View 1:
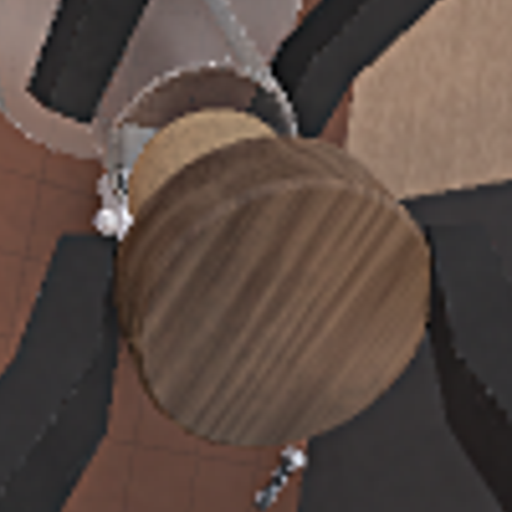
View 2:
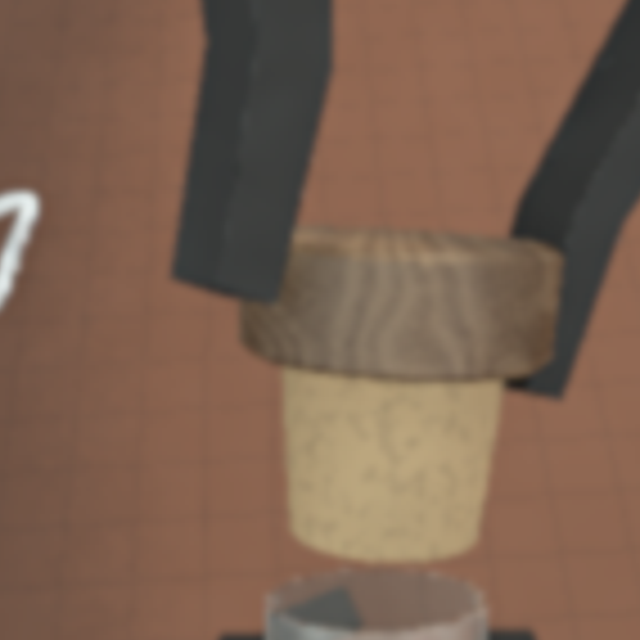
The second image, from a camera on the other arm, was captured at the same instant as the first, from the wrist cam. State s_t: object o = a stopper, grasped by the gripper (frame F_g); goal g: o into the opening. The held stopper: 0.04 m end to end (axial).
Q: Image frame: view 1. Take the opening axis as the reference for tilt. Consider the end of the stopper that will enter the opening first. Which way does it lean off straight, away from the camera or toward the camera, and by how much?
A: Away from the camera, 7°
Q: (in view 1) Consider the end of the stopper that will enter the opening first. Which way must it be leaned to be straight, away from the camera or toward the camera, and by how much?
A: Toward the camera, 7°
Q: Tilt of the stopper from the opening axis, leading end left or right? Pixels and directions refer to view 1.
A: left
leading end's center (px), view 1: (210, 188)
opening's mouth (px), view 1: (203, 151)
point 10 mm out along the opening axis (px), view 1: (219, 184)
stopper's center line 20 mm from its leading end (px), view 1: (247, 250)
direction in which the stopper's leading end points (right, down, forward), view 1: [-0.30, -0.46, 0.84]
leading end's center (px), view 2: (383, 528)
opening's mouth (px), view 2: (376, 597)
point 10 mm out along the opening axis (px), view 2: (375, 531)
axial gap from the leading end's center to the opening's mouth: 10.2 mm
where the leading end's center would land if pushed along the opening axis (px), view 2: (384, 595)
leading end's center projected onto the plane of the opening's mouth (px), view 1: (194, 154)
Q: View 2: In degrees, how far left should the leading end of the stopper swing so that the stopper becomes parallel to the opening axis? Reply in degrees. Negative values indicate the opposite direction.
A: -4
